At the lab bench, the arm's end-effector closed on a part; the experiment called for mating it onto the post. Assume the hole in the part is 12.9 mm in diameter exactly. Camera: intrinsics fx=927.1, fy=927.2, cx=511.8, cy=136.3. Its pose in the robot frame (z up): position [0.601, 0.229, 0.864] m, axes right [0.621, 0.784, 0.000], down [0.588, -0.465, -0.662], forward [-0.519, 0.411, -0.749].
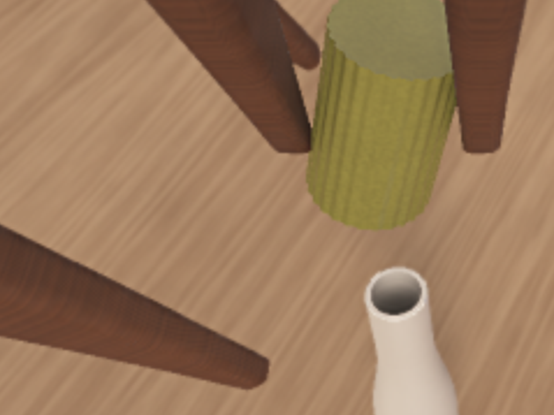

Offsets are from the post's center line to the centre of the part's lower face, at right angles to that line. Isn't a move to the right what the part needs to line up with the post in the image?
Yes
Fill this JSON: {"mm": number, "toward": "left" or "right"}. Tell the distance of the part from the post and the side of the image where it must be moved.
{"mm": 1.0, "toward": "right"}
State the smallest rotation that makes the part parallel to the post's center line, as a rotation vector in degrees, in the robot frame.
[14, -5, 0]
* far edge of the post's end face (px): (391, 267)
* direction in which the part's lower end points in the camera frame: [-0.24, 0.69, 0.68]
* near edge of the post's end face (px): (401, 319)
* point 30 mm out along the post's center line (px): (377, 188)
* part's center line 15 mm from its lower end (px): (385, 106)
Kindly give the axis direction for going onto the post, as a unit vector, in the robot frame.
[0.00, 0.00, -1.00]
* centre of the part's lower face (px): (369, 181)
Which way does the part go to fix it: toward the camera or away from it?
Away from the camera, 5.6 mm.
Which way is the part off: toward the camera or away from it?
Toward the camera, 5.6 mm.
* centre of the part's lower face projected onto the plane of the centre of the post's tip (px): (395, 320)
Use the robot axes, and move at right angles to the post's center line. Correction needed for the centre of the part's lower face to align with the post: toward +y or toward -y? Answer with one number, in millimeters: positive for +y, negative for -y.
3.3
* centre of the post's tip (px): (396, 292)
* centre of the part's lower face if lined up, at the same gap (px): (371, 151)
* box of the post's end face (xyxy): [364, 266, 427, 320]
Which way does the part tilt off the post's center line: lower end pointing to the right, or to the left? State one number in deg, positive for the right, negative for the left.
-15
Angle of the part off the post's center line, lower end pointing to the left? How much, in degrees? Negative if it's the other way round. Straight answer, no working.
15
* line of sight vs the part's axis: 42°
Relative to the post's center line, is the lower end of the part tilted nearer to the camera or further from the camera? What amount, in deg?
1° nearer
